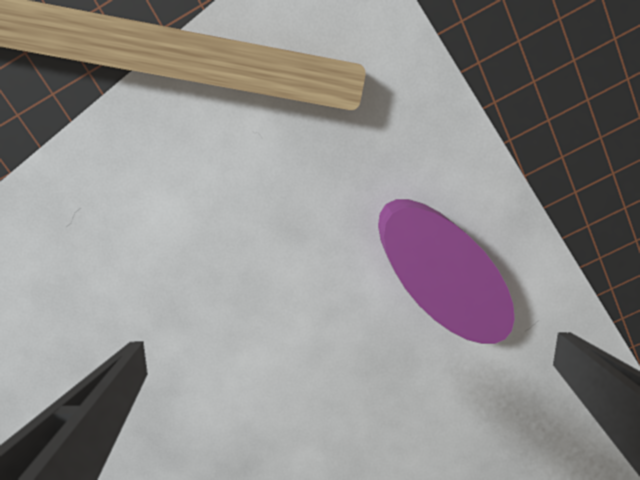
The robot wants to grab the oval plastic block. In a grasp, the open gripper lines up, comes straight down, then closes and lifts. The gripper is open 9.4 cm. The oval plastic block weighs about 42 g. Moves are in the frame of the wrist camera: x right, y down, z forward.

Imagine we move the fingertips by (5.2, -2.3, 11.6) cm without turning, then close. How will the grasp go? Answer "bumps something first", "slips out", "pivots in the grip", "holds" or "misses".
holds
